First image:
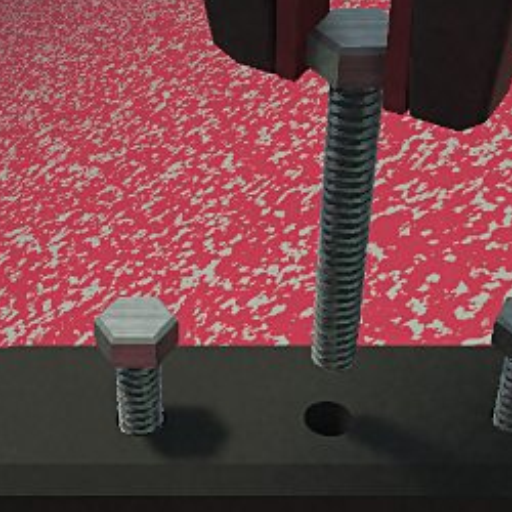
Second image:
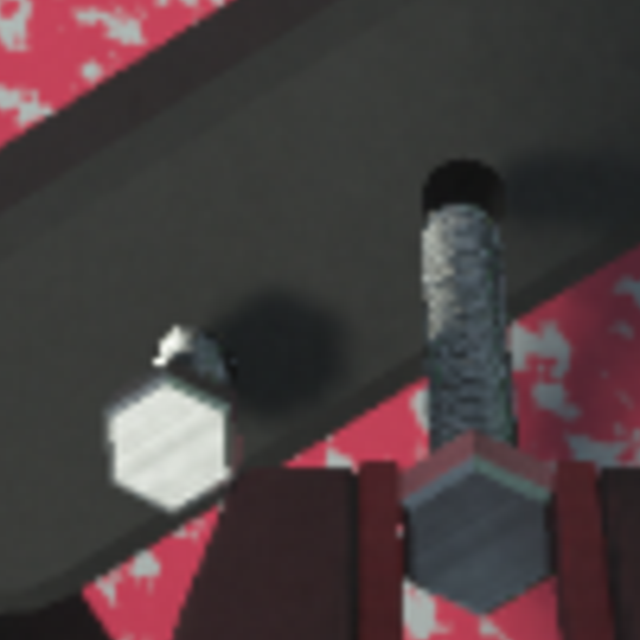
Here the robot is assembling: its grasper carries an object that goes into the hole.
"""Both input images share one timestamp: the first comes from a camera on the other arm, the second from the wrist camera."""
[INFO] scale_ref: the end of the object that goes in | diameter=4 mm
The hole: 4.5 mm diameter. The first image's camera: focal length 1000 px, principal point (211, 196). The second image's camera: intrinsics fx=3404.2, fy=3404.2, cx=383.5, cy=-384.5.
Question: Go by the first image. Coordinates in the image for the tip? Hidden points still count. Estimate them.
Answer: (333, 358)
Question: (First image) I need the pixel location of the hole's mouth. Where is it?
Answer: (328, 418)
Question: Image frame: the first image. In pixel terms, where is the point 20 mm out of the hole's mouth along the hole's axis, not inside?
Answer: (343, 233)
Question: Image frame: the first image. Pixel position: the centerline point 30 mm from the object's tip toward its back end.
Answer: (359, 53)
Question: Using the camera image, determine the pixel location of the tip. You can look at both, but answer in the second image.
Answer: (461, 239)
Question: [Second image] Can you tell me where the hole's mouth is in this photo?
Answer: (464, 200)
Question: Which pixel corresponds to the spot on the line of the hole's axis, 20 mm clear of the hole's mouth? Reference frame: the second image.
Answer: (455, 320)
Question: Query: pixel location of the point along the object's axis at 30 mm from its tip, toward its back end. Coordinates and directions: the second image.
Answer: (477, 518)
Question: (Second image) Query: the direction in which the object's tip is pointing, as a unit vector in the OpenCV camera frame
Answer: [0.00, -0.20, 0.98]
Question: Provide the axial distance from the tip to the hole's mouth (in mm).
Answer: 7 mm
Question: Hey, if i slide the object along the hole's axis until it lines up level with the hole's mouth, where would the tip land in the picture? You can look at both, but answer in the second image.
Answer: (464, 200)
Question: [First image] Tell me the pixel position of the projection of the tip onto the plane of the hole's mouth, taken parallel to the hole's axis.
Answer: (328, 418)
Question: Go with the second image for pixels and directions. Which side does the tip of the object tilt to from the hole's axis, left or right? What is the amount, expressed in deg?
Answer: Left, 3°
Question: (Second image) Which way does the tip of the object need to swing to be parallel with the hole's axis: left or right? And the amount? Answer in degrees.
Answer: Right, 3°
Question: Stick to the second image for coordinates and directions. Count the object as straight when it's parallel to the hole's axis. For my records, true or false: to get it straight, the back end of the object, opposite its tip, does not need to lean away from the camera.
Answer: True
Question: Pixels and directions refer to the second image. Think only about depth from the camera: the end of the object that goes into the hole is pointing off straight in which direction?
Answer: Toward the camera
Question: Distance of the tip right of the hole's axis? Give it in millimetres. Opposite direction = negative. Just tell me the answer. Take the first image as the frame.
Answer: 0
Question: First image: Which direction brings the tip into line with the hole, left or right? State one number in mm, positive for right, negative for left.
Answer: 0
